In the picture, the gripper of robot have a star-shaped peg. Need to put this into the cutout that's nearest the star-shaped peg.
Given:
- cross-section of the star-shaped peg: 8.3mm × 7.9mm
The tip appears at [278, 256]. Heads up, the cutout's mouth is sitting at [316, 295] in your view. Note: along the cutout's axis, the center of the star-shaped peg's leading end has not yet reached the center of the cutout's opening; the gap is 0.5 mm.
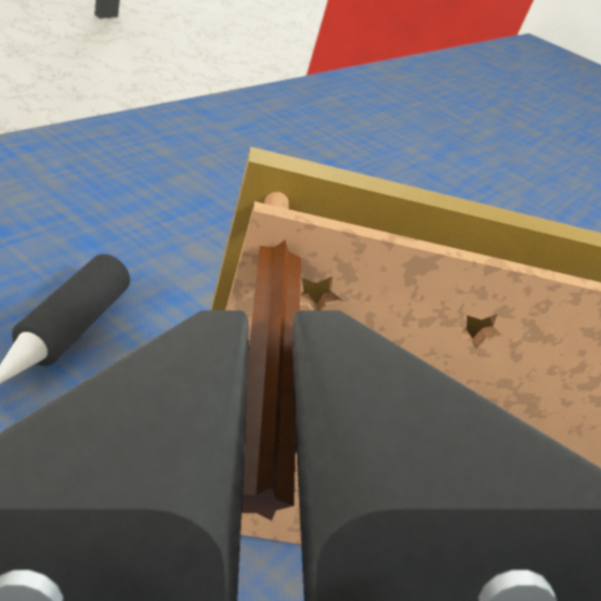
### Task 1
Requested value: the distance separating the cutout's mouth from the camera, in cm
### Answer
13.2 cm
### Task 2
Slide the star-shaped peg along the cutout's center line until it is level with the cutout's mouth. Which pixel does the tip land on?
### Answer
[278, 255]
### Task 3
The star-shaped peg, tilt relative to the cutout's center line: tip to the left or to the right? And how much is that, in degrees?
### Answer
right, 2°
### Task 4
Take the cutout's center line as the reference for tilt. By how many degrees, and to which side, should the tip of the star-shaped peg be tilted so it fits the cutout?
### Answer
2° to the left
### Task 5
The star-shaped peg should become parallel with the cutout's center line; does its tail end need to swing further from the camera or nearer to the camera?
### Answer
nearer
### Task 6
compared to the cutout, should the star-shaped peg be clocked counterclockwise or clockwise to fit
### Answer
clockwise
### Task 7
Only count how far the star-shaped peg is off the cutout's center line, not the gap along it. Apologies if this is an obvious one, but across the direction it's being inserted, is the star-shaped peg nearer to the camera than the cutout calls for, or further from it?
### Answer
nearer
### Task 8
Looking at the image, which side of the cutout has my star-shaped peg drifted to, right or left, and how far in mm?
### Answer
Left, 7 mm
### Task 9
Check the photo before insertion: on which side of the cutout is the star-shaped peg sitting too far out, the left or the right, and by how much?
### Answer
The left, 7 mm
